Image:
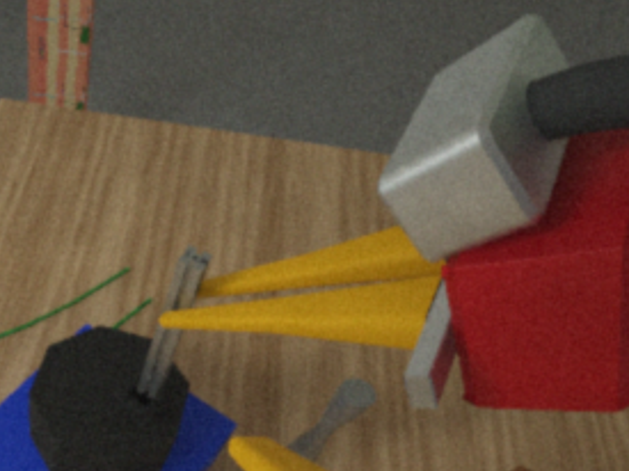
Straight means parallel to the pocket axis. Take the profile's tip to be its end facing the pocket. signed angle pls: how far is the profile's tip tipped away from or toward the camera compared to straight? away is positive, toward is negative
-2°

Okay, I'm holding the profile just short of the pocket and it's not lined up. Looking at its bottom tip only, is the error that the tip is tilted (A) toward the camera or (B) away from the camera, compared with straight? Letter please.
A

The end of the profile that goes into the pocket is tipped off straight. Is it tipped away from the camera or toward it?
toward

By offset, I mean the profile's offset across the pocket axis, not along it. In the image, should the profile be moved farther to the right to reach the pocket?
No

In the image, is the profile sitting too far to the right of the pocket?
Yes

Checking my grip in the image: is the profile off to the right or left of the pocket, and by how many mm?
Right, 2.3 mm
